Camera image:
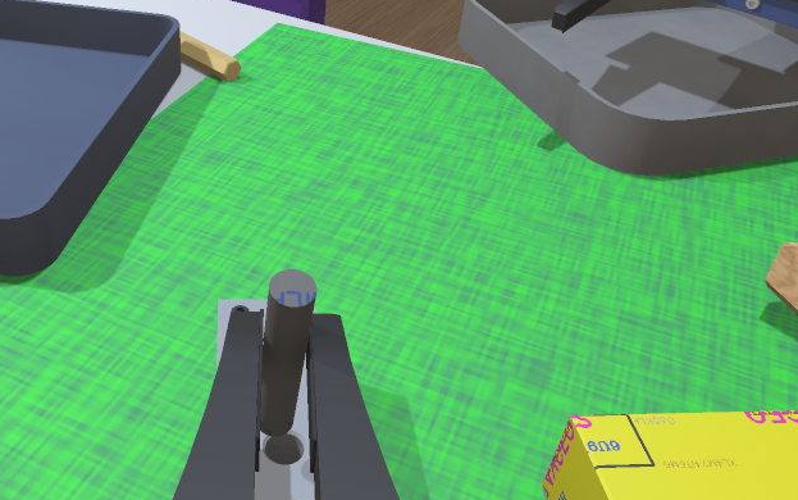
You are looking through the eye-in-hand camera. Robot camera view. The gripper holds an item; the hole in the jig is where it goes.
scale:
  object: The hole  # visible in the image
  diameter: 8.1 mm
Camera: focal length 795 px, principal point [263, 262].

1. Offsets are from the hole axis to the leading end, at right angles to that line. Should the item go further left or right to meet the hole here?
right

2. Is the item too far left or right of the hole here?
left

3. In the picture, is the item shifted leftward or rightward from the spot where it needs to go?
It's shifted leftward.

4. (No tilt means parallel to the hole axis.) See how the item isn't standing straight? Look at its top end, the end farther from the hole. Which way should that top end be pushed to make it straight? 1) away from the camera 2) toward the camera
1

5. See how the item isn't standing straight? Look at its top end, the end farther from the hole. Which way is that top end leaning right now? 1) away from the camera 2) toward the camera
2

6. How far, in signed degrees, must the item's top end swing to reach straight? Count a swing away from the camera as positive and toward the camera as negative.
+11°

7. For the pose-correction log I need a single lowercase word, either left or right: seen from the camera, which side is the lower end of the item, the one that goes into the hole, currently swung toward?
left

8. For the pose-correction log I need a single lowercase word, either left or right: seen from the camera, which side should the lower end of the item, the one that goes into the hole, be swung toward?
right

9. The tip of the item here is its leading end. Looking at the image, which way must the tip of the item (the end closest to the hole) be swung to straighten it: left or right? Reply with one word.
right
